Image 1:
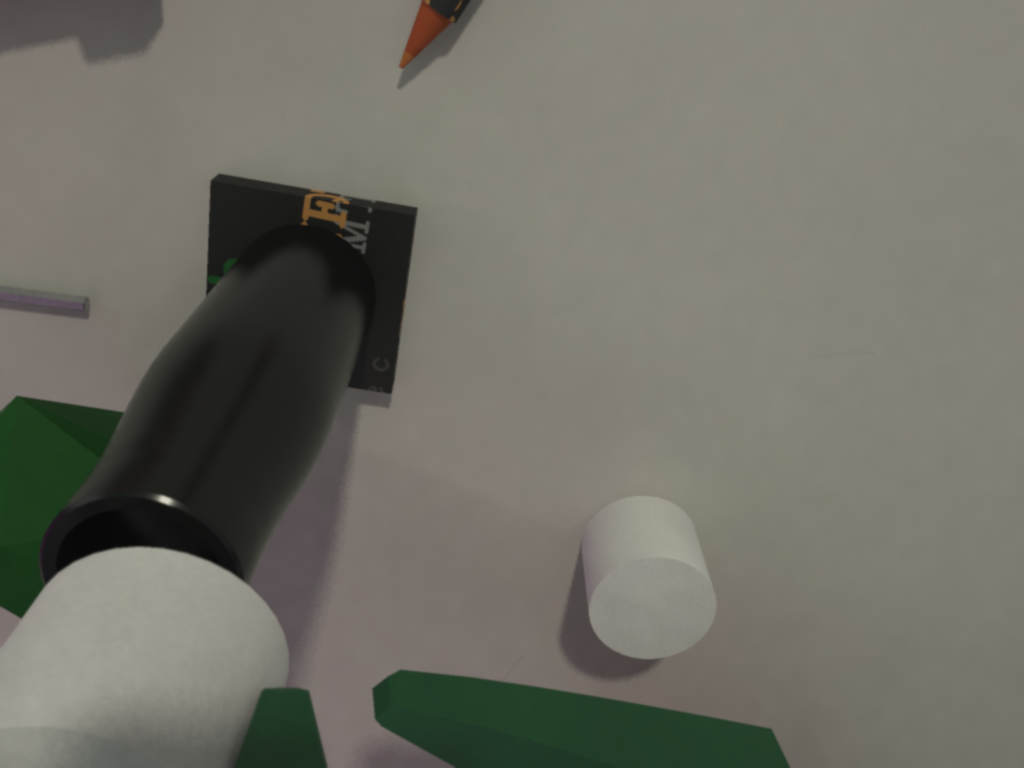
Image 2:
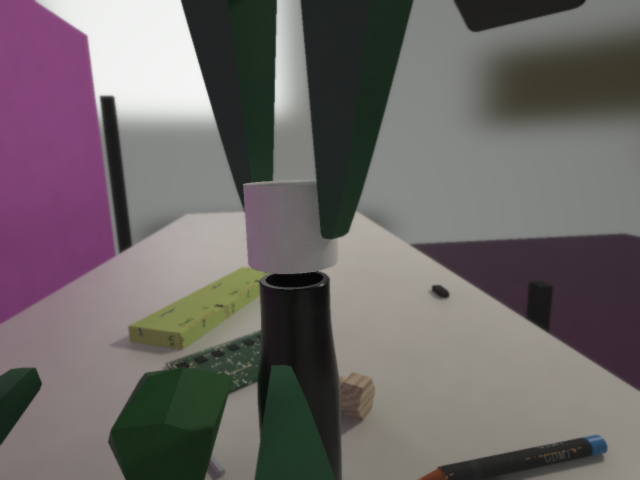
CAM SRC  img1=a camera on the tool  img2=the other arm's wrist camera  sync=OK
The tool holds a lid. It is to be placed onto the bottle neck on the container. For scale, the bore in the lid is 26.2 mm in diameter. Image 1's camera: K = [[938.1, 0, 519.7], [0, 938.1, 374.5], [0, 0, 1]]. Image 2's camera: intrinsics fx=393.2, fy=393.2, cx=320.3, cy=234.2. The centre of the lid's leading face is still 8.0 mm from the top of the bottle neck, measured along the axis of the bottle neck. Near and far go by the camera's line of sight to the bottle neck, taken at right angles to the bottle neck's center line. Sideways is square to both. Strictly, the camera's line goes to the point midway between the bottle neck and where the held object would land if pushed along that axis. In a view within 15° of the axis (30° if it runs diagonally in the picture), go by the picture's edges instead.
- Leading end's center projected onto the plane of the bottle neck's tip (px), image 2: (294, 283)
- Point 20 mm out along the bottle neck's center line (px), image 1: (73, 696)
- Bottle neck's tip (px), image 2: (294, 278)
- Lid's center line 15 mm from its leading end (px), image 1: (113, 749)
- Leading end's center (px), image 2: (293, 261)
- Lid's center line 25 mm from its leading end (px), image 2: (290, 187)
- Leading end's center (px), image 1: (161, 650)
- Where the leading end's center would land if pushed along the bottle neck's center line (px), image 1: (182, 607)

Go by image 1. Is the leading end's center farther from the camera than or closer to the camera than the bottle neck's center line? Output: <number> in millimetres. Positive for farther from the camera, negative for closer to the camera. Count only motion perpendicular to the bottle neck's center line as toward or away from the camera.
1.6

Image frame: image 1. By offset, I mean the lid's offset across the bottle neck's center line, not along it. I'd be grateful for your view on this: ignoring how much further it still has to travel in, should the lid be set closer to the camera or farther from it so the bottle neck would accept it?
closer
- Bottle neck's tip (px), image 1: (141, 578)
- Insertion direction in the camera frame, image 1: [-0.01, -0.43, 0.90]
